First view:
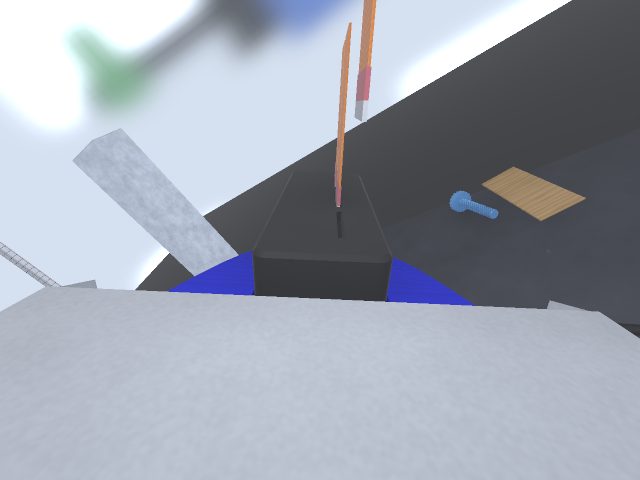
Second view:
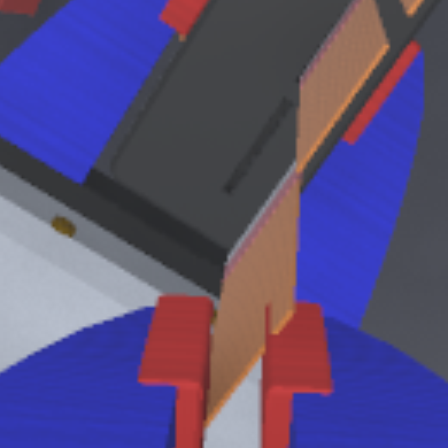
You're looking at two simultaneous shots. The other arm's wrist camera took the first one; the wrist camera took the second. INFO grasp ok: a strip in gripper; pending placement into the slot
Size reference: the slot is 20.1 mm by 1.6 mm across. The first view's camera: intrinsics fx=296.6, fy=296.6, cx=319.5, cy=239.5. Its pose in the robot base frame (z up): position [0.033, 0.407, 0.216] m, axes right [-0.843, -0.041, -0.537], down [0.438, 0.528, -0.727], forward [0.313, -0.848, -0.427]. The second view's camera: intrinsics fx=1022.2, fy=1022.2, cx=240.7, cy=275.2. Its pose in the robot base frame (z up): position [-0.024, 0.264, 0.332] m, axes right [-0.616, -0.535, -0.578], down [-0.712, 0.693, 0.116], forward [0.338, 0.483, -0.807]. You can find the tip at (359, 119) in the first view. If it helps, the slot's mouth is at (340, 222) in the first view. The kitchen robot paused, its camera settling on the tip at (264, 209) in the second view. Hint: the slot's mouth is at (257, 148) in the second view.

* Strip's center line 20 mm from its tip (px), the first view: (368, 16)
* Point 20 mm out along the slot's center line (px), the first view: (345, 147)
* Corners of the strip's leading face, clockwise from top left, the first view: (354, 117), (358, 117), (366, 121), (361, 121)
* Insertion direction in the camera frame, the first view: [-0.04, 0.90, 0.42]
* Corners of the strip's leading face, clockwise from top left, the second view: (297, 157), (302, 161), (233, 259), (227, 256)
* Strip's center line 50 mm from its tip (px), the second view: (242, 368)
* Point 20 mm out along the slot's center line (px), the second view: (250, 185)
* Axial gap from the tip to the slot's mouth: 26.6 mm
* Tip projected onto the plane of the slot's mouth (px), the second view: (271, 157)
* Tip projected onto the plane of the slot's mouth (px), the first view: (350, 222)

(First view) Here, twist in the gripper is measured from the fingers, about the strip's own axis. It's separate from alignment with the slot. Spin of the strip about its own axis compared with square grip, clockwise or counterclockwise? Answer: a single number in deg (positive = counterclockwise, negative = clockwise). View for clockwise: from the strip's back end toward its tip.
-29.8
